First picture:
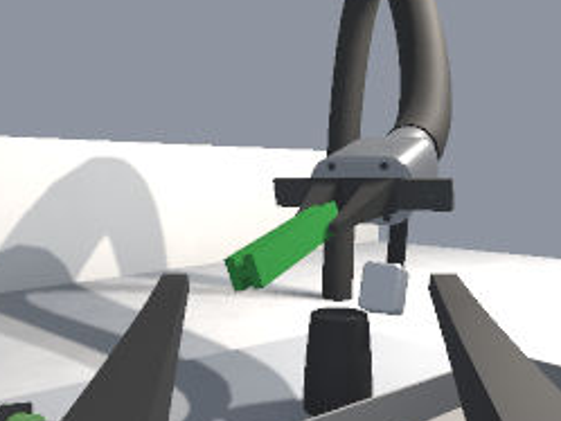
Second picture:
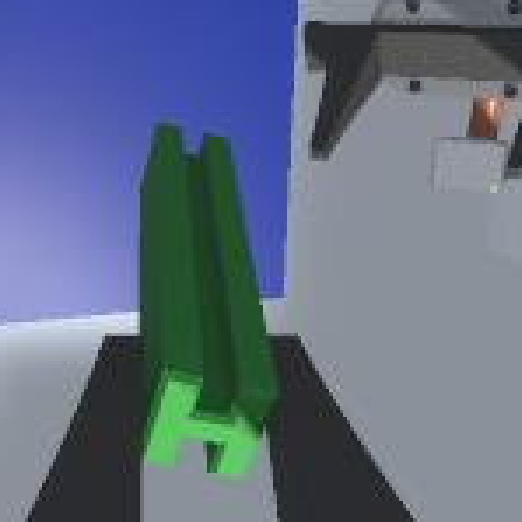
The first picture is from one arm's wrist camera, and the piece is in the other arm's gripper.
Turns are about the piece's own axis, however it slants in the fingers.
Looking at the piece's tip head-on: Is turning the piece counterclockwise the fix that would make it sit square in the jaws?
No
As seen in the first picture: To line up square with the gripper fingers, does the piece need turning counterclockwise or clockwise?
Clockwise
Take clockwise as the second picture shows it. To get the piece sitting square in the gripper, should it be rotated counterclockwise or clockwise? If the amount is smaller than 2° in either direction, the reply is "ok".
Counterclockwise
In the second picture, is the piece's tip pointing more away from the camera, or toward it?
Away
